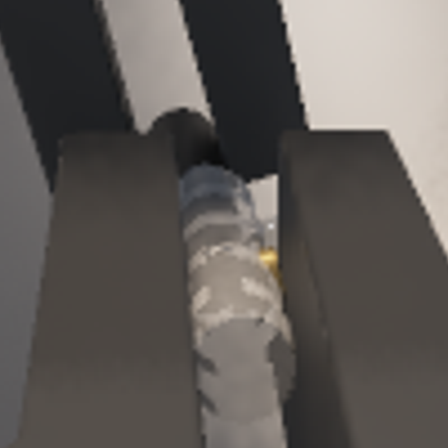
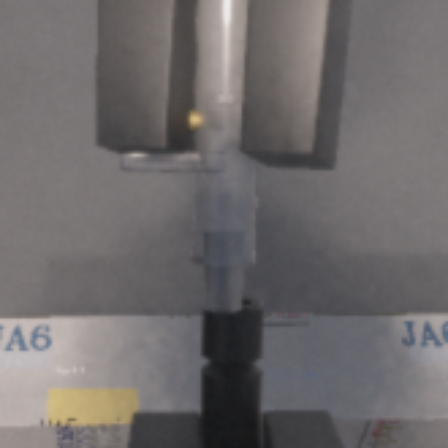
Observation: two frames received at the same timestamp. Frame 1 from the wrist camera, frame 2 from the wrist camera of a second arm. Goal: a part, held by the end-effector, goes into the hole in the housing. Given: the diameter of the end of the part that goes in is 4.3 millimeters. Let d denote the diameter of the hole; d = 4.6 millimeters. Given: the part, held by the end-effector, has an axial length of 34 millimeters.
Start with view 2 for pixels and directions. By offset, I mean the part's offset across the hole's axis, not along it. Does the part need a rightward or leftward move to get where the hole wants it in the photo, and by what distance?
Rightward, 1.2 mm
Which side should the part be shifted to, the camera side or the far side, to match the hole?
The far side, 6.5 mm.
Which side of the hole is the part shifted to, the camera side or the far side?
The camera side, 6.5 mm.
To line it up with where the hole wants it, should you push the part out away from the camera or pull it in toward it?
Push out
